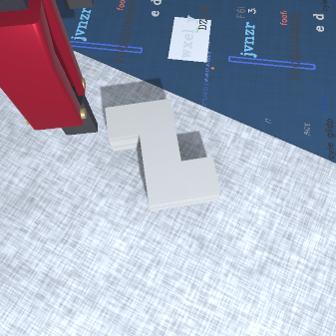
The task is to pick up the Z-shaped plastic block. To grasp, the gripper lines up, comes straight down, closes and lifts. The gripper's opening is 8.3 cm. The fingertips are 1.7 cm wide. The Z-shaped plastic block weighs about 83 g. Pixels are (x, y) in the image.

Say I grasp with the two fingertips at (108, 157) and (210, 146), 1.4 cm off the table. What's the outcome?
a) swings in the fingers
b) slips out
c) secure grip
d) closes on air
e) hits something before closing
c
